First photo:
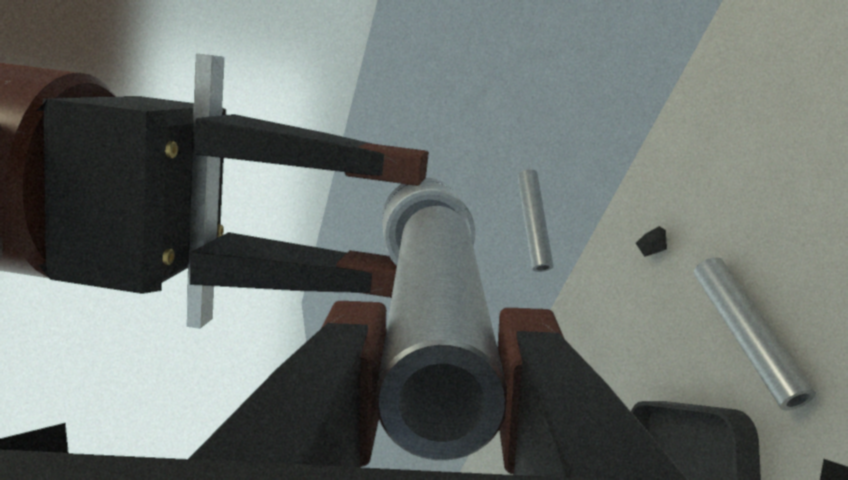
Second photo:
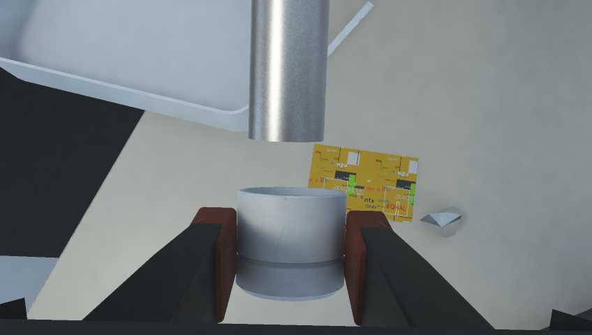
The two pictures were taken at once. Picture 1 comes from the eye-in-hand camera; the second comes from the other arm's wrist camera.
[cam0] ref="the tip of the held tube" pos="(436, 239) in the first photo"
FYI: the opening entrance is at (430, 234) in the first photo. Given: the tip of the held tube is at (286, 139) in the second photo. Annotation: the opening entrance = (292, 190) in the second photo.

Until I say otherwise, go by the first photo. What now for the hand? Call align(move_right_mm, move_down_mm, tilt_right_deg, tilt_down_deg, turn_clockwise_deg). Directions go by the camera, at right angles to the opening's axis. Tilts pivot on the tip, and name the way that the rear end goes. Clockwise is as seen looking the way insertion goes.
align(-0.5, 1.9, 6, 0, 0)
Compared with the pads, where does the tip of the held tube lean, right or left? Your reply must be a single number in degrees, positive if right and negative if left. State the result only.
-2
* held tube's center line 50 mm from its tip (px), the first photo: (438, 294)
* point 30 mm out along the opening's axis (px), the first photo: (440, 261)
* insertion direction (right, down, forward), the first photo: [-0.09, -0.24, 0.97]
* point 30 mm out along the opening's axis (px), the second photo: (294, 76)
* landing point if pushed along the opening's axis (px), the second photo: (284, 190)
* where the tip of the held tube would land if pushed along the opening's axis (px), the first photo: (431, 228)
